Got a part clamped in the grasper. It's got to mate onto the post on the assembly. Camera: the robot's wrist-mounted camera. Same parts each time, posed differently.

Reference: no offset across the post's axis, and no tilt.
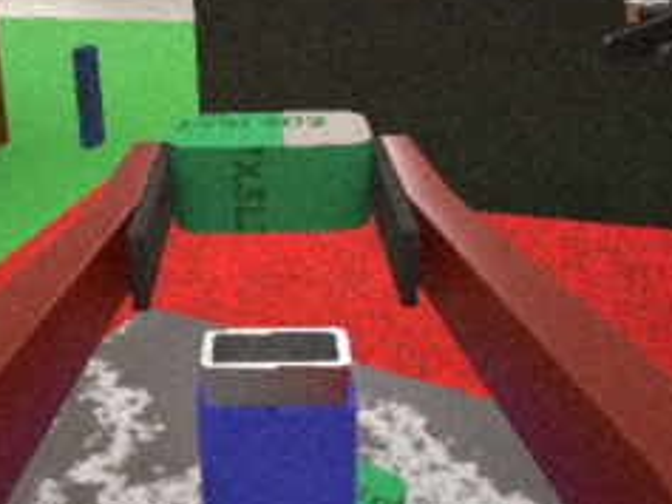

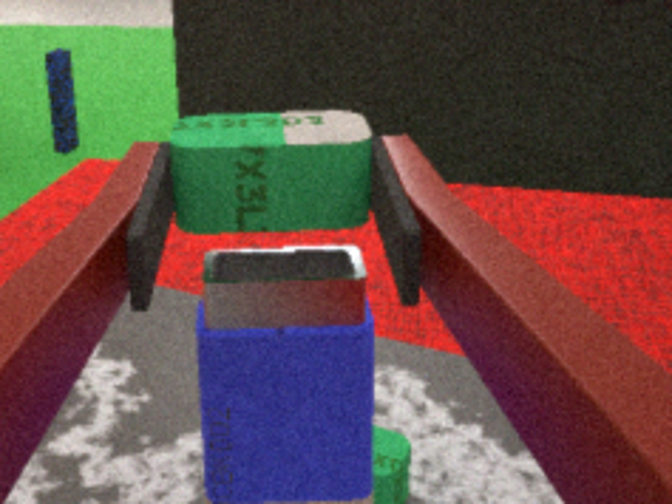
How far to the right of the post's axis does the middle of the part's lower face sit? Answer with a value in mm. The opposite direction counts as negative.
-1.7
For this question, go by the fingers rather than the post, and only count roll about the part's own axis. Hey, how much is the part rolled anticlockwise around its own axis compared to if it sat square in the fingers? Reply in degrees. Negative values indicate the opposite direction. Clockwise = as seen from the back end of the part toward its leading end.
+2
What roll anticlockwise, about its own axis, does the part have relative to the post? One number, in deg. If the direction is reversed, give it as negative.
0
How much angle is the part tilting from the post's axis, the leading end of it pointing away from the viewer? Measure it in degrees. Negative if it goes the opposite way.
0
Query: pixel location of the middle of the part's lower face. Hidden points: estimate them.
(271, 211)
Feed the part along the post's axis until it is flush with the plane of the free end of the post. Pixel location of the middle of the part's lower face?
(272, 242)

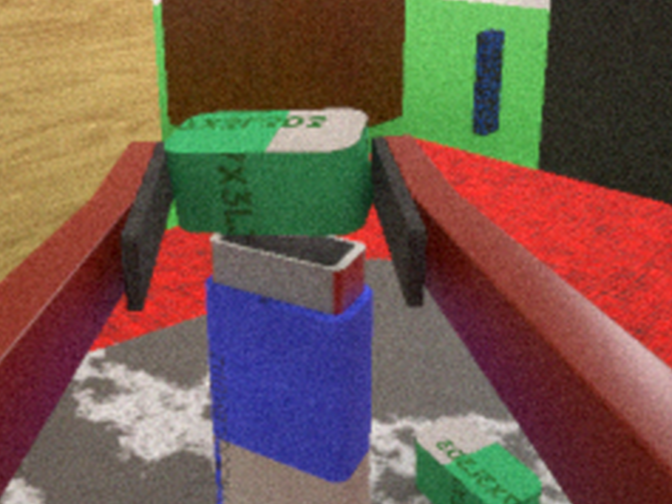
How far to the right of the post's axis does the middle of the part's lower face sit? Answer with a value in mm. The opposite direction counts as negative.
-1.8
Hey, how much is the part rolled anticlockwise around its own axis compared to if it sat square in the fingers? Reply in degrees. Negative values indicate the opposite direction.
-15
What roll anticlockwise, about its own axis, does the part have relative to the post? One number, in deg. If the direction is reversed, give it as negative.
+15
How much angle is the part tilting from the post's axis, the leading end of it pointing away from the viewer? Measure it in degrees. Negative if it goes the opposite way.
+3
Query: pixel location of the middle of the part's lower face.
(276, 210)
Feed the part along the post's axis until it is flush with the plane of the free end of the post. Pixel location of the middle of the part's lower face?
(276, 246)

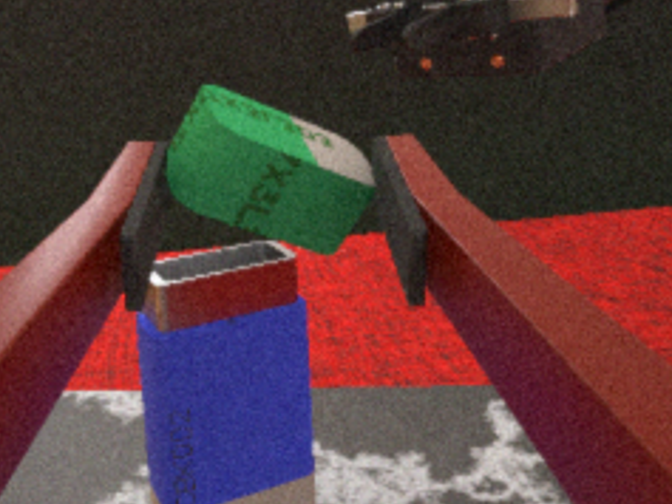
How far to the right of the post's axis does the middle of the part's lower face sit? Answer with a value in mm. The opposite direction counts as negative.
+6.3
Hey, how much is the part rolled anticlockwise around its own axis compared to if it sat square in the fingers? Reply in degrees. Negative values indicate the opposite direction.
+16
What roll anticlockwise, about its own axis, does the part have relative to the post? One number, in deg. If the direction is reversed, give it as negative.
-7
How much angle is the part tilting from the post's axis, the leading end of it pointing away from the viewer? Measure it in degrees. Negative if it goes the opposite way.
+12
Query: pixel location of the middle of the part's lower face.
(249, 205)
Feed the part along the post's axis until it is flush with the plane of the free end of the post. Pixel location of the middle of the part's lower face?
(253, 260)

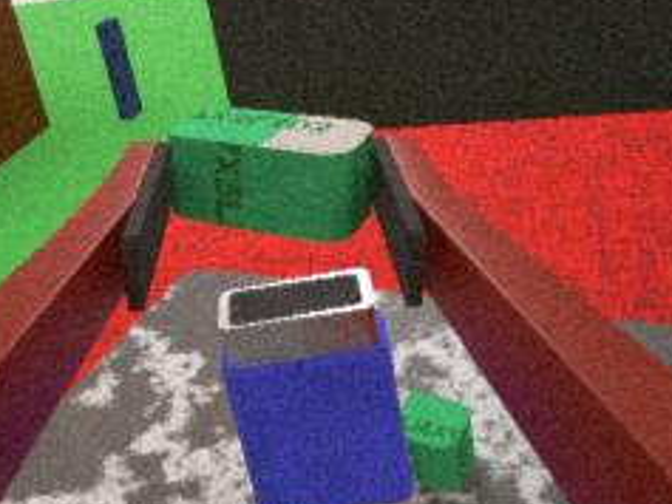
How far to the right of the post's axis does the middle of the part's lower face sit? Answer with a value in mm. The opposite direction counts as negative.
-0.7
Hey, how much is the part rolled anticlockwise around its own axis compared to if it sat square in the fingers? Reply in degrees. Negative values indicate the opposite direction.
-24
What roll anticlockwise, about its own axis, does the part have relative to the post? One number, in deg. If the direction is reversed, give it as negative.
-24
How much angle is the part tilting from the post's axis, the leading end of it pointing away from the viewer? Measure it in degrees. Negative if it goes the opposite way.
-3
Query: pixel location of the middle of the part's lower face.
(271, 211)
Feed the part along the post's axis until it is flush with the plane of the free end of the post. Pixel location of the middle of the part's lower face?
(286, 280)

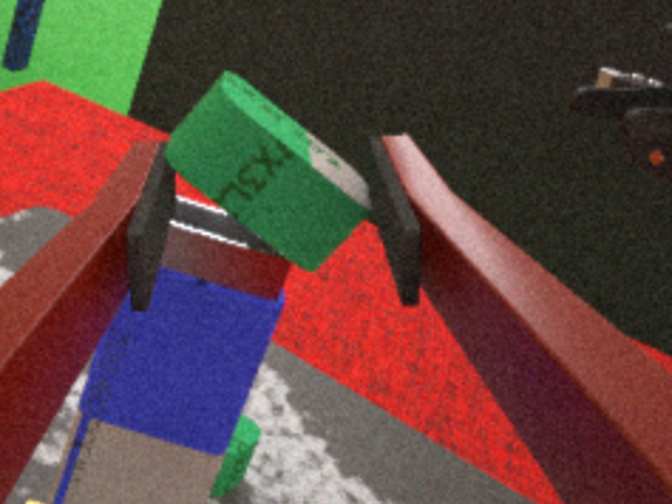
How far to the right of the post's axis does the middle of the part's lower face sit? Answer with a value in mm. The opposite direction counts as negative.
+1.7
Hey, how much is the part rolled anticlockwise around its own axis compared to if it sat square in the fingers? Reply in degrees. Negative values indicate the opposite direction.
0
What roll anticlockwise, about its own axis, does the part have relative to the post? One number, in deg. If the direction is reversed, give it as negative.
0
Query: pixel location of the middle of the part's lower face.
(241, 202)
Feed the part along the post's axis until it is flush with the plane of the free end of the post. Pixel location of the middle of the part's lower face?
(230, 233)
